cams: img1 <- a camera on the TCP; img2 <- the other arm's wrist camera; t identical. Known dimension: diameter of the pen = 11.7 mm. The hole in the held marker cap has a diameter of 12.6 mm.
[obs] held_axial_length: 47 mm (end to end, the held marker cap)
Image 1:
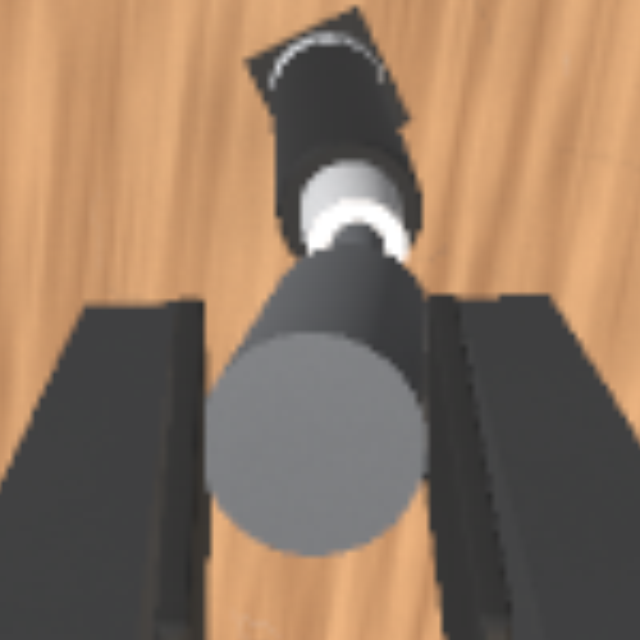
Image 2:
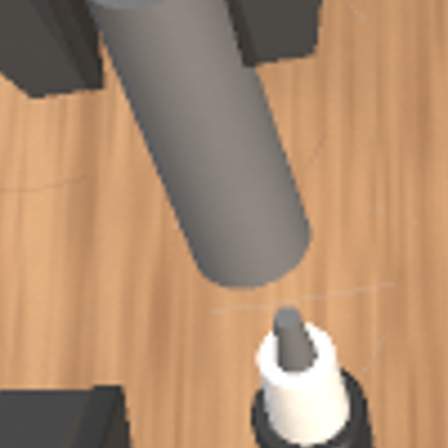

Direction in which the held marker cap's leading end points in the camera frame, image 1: [0.10, -0.17, 0.98]
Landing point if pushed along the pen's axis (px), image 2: (270, 317)
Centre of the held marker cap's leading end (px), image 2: (253, 244)
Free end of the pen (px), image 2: (287, 317)
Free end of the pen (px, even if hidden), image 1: (362, 275)
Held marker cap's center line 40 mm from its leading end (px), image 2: (163, 8)
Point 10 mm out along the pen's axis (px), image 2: (277, 276)
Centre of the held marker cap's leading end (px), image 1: (349, 325)
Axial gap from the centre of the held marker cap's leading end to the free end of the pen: 0.0173 m
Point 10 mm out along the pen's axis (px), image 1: (368, 305)
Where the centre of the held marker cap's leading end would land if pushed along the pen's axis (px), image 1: (341, 271)
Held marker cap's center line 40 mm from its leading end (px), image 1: (319, 422)

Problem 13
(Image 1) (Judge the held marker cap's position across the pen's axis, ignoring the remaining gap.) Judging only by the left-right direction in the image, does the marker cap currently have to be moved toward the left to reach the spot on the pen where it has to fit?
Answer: No

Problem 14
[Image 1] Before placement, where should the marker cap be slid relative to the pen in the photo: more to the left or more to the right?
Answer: It should be slid more to the right.

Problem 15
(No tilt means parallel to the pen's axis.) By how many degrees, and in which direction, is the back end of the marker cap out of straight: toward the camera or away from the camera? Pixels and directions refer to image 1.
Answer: 10°, toward the camera

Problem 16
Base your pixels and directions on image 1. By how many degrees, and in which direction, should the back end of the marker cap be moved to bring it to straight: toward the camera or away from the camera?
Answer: 10°, away from the camera

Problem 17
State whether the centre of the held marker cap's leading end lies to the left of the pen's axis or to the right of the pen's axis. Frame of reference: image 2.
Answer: Left
